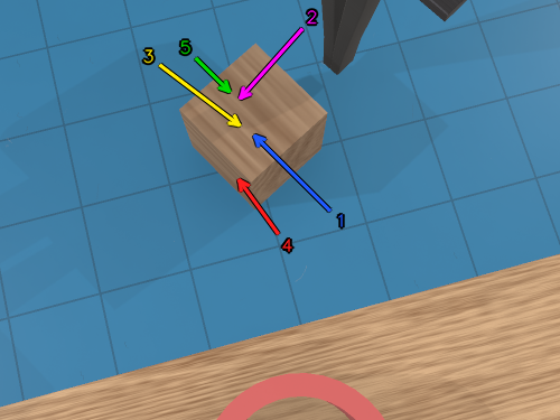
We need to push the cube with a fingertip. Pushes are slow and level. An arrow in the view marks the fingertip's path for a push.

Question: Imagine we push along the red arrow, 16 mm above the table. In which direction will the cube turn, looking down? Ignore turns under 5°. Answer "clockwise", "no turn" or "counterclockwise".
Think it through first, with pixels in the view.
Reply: The push goes from (277, 233) to (239, 180).
In the view, it goes mostly up.
The center of mass is at (255, 130). Projected to the push's height, it's at (256, 138).
The push's line passes left of the center of mass.
Pushing up, left of the center of mass, turns it clockwise.
Answer: clockwise
